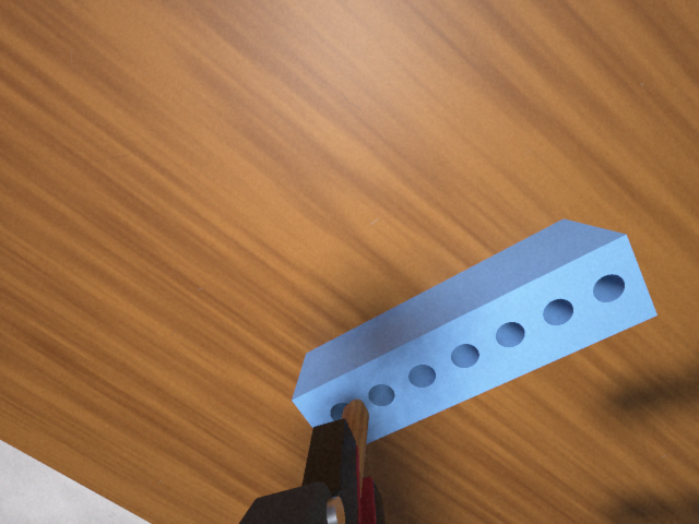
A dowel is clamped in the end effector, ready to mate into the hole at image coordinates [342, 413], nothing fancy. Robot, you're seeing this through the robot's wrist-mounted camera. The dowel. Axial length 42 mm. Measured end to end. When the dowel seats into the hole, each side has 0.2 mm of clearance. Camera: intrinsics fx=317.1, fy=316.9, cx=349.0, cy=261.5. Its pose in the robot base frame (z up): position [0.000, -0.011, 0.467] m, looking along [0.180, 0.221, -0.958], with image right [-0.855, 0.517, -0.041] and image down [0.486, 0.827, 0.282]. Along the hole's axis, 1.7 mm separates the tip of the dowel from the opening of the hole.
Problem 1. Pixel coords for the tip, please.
[357, 404]

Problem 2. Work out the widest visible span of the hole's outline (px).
26

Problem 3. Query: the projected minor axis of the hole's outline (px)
21

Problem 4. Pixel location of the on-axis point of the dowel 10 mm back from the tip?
[354, 423]

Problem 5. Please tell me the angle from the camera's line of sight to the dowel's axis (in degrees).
37

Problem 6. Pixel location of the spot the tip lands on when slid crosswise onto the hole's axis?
[342, 416]

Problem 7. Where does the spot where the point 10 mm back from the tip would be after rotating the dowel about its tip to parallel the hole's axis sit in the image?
[357, 425]

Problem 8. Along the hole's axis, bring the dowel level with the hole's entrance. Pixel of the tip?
[357, 401]

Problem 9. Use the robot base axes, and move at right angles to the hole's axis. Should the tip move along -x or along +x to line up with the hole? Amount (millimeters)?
7.7 mm +x

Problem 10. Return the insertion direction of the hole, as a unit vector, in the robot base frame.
[0.00, 0.00, -1.00]

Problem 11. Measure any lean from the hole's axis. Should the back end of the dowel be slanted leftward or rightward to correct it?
It should be slanted rightward.

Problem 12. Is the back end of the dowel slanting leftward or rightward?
It slants leftward.

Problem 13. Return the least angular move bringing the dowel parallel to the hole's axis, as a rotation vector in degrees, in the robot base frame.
[-6, -2, 0]

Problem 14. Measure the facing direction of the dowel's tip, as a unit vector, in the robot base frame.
[-0.04, 0.11, -0.99]

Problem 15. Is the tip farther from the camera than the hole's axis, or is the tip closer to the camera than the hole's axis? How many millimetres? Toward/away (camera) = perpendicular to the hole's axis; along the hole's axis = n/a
6.0 mm closer

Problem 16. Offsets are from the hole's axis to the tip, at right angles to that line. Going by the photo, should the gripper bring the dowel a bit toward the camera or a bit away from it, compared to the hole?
A bit away from the camera, 6.0 mm.
